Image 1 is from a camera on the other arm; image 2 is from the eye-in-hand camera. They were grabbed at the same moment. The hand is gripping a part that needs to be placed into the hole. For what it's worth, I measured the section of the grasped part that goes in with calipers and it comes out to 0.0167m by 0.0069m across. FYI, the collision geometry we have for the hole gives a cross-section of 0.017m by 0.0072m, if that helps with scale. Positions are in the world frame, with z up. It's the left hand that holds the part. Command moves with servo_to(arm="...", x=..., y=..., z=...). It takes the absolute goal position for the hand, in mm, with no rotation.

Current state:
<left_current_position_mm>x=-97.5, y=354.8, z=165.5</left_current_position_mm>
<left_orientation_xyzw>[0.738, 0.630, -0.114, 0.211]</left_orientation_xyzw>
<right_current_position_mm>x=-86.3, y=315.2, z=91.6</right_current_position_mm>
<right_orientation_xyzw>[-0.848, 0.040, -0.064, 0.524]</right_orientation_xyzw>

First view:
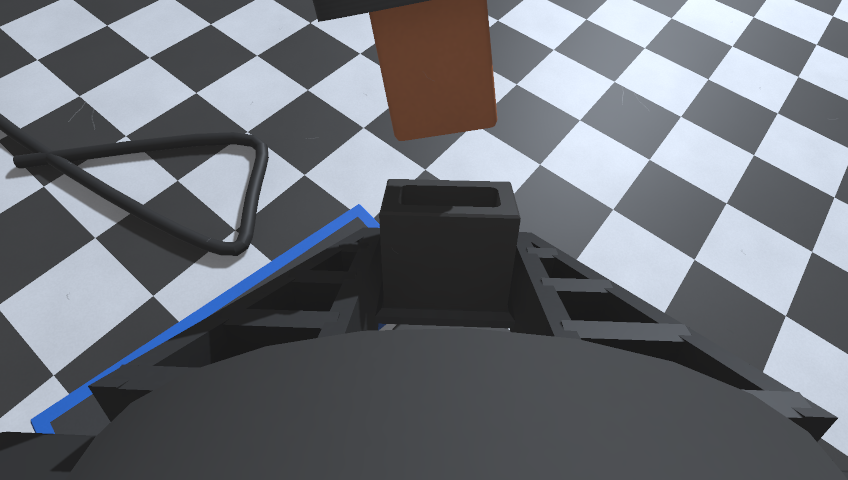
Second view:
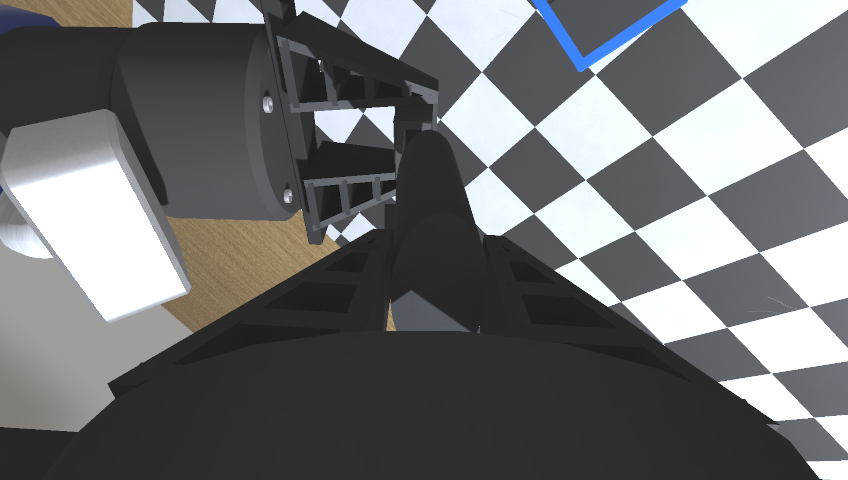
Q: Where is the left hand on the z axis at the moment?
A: 165.5
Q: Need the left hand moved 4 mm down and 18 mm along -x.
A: servo_to(arm="left", x=-115.5, y=354.8, z=161.5)
